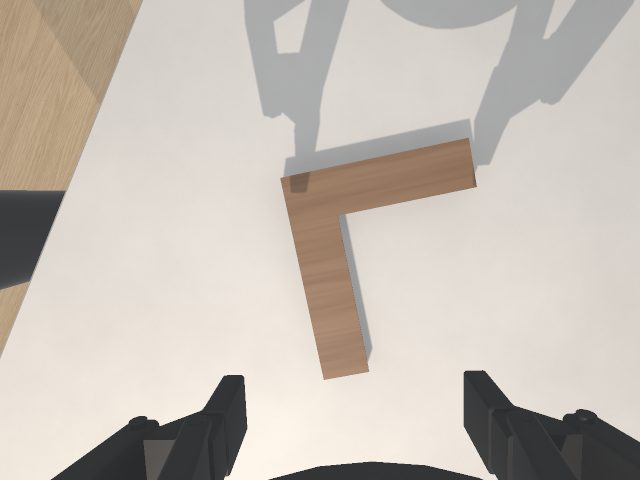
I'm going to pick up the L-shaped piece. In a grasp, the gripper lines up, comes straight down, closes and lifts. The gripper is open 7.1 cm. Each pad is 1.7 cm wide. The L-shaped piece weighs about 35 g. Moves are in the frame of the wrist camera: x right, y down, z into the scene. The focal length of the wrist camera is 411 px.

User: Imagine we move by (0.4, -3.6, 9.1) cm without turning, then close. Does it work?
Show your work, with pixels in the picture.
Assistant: Open fingertips: (282, 272) and (412, 268)
Their height above the table: 0.5 cm
Way in: clear.
The fingers overlap it by 0.7 cm from their tips.
Width at the pads: 2.9 cm
Once gripped, the pads press on it head-on.
Weight: about 35 g
Center of mass: (354, 237), 2.5 cm horizontally from the middle of where it's gripped
The pads can hold that.
Answer: Yes.

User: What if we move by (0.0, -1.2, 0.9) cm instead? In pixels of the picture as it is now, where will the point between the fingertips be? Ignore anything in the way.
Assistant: (351, 356)

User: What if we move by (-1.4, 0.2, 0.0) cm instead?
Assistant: (309, 405)
